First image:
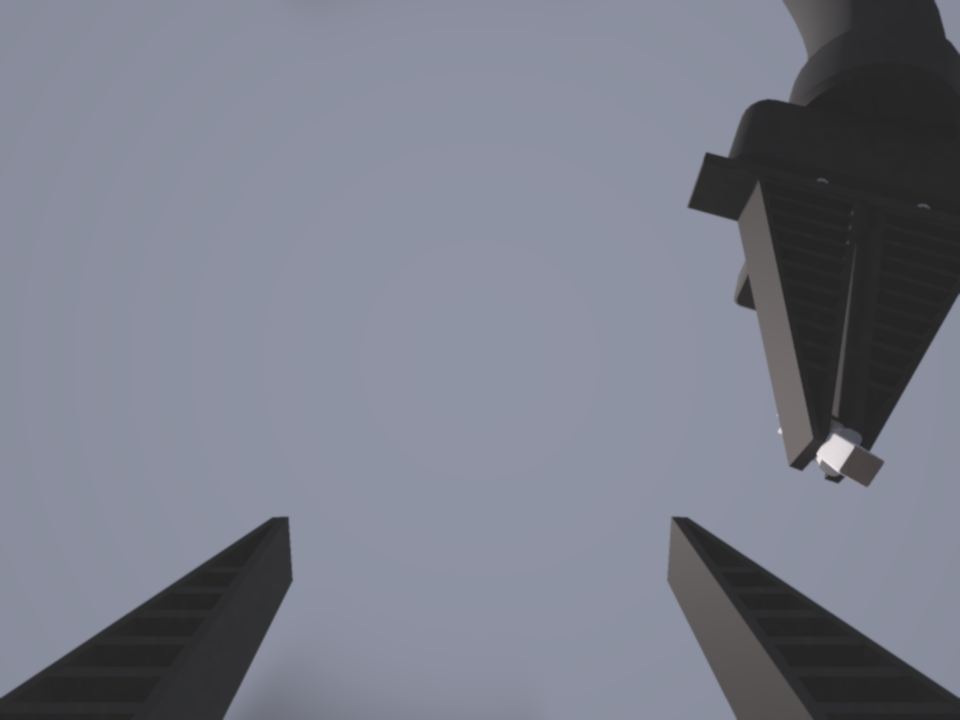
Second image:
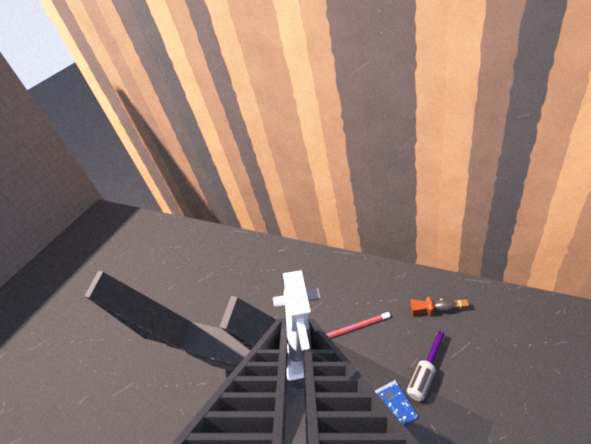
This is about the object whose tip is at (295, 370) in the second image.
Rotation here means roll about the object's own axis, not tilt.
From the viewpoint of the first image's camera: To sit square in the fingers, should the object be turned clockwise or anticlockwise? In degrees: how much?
anticlockwise, 10°

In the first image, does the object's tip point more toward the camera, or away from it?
toward

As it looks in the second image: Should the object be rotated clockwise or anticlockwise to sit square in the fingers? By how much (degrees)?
clockwise, 10°
